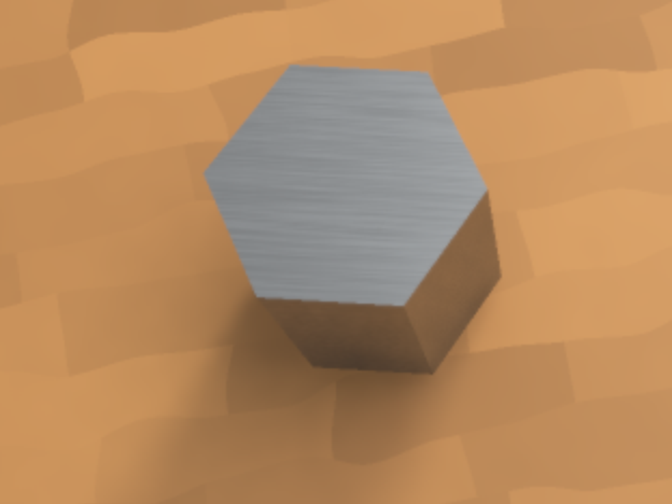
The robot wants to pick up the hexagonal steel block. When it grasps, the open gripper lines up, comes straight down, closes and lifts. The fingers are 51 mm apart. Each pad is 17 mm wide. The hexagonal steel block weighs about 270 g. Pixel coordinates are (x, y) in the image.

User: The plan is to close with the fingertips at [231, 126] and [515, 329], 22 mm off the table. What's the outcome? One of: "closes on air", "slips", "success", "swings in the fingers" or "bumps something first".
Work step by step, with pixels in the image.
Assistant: Way in: clear.
The fingers overlap it by 19 mm from their tips.
Width at the pads: 31 mm
Once gripped, the pads press on it head-on.
Weight: about 270 g
Center of mass: [366, 229], 1 mm horizontally from the middle of where it's gripped
The pads can hold that.
Answer: success
